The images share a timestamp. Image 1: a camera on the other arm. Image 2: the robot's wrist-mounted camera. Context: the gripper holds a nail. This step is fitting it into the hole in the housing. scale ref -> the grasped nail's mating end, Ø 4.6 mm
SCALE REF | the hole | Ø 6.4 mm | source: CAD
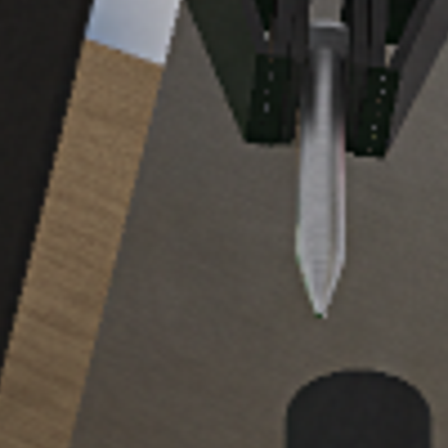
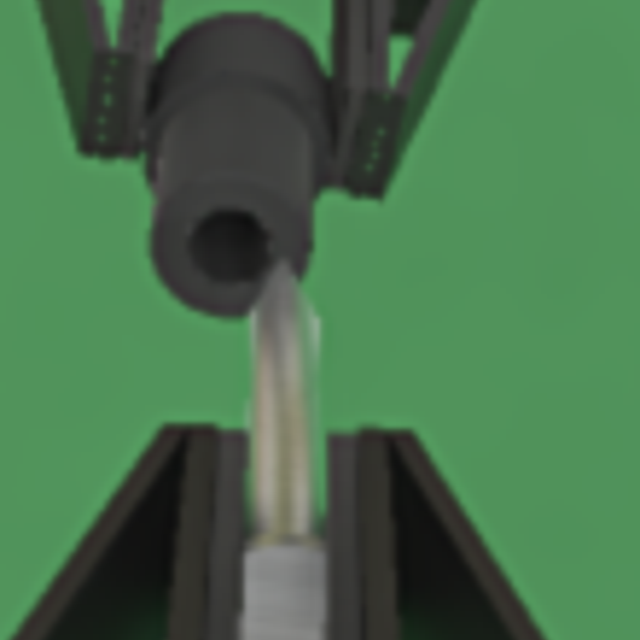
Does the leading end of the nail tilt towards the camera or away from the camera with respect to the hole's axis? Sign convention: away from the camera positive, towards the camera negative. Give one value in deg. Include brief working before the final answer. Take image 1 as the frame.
Leading end at [319, 315]
30 mm back along its center line: [322, 92]
If it were straight, that would be at [325, 96]
The difference has a component of 4.1 px towards the camera
At about 7.39 px/mm, that's 4.1 / 7.39 = 0.6 mm
Its rear end leans asin(0.6 / 30) = 1° that way, so its leading end points away from the camera
Answer: +1
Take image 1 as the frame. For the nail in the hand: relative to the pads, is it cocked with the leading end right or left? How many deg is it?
Right, 1°
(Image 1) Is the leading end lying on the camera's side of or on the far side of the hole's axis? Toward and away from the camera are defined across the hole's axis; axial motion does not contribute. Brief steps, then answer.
Image 1: leading end at [319, 315], hole at [358, 416]
Image 2: leading end at [282, 264], hole at [230, 248]
Let g be the gap along the axis, d the offset away from image 1's camera, and s the offset to the right in image 1
s ≈ -3.5 mm
In image 1 it looks 8.4 mm out along the axis: 0.77 g - 0.63 d - 0.01 s = 8.4
In image 2 it looks 0.9 mm out along the axis: 0.54 g + 0.84 d - 0.07 s = 0.9
Solving: g = 7.5 mm, d = -4.1 mm
Answer: Camera's side
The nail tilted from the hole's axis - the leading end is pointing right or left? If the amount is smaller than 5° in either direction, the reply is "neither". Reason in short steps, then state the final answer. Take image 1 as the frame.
Leading end at [319, 315]
30 mm back along its center line: [322, 92]
If it were straight, that would be at [325, 96]
The difference has a component of 3.3 px left
At about 9.5 px/mm, that's 3.3 / 9.5 = 0.3 mm
Its rear end leans asin(0.3 / 30) = 1° that way, so its leading end points right
Answer: neither
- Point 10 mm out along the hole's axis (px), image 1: [358, 326]
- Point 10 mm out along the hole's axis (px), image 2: [225, 328]
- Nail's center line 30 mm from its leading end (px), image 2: [285, 552]
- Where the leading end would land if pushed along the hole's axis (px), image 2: [283, 207]
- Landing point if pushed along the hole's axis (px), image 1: [317, 383]
